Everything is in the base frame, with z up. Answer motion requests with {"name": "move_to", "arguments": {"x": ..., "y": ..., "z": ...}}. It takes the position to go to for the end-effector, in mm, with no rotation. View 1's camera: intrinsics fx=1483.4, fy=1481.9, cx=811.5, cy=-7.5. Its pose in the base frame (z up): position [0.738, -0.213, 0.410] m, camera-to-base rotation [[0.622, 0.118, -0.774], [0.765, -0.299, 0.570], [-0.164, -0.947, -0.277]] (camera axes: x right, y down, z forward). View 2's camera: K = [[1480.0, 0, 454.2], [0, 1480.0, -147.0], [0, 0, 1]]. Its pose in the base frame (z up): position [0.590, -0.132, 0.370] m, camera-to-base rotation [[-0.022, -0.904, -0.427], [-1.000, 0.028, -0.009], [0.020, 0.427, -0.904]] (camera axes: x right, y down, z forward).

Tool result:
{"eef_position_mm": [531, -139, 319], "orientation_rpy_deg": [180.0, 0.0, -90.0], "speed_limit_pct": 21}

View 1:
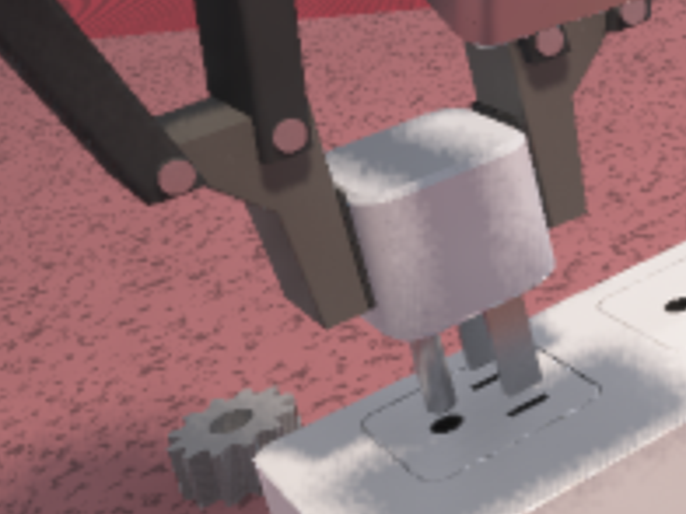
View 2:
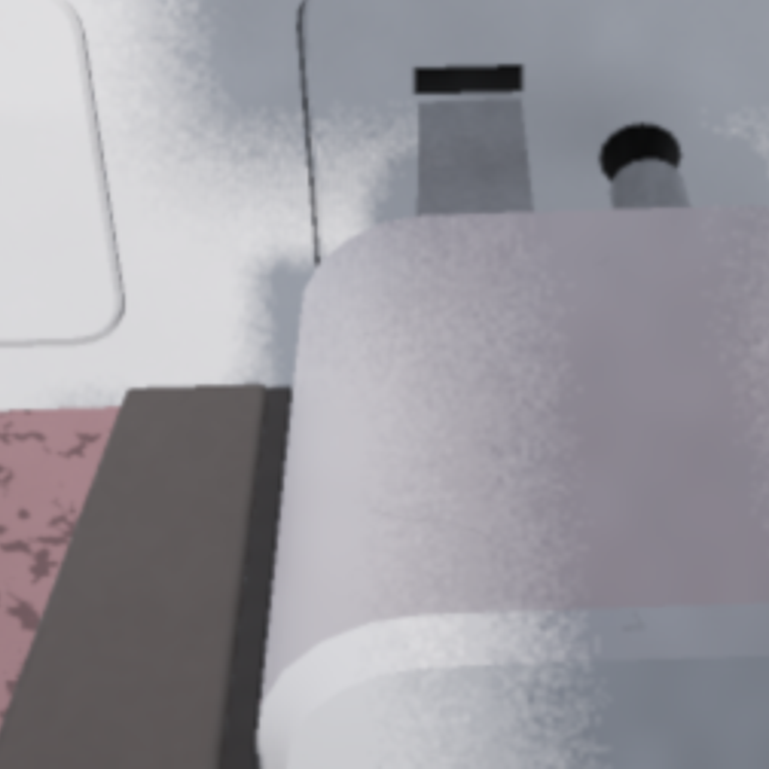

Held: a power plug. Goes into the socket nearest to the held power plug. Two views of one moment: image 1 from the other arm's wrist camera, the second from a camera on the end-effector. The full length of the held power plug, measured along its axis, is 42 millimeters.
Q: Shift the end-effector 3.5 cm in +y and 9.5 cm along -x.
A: {"name": "move_to", "arguments": {"x": 436, "y": -104, "z": 319}}
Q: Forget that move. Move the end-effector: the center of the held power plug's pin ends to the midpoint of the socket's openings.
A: {"name": "move_to", "arguments": {"x": 531, "y": -139, "z": 316}}
